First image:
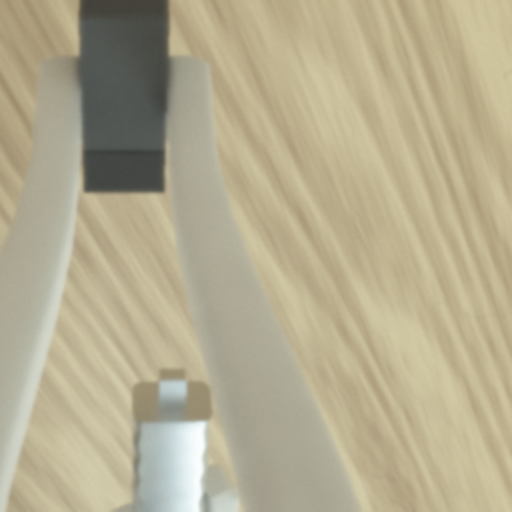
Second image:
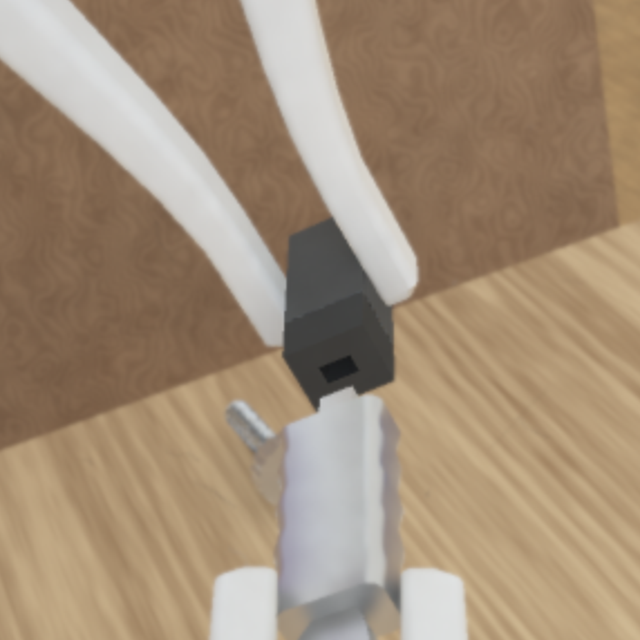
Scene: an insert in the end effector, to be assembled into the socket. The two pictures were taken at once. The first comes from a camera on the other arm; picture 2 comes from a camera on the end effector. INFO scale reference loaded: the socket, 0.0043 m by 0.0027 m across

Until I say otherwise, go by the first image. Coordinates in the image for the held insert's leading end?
[172, 374]
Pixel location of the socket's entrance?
[124, 169]
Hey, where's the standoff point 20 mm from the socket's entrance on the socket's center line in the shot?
[124, 268]
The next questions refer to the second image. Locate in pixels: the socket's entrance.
[339, 369]
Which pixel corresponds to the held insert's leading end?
[340, 399]
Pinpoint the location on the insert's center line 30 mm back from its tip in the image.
[338, 592]
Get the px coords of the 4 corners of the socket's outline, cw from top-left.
[318, 367], [350, 354], [359, 371], [328, 383]
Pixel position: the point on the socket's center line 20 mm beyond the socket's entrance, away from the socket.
[338, 470]
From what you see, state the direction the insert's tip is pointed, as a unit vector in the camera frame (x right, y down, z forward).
[0.00, -0.67, 0.74]
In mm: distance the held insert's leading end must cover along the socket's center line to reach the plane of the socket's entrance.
27.3 mm
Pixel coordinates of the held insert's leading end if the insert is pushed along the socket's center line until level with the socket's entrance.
[341, 262]
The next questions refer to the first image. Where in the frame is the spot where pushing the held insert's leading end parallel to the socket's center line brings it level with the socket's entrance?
[178, 242]
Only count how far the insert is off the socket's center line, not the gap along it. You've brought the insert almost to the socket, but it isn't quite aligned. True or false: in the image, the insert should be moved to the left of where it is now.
True
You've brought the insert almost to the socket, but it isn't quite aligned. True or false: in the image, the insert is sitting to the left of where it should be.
False
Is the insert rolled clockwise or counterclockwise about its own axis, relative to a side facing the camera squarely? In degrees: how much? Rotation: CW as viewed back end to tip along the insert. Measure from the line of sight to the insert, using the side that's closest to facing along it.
clockwise, 4 deg
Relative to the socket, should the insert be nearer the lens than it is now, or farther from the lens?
Farther
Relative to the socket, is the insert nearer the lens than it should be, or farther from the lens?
Nearer
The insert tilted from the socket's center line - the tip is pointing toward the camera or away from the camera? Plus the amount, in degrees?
0 deg
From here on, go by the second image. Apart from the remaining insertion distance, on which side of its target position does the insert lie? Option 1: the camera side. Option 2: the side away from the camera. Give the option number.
1
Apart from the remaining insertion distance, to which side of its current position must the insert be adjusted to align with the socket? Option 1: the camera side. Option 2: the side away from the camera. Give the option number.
2
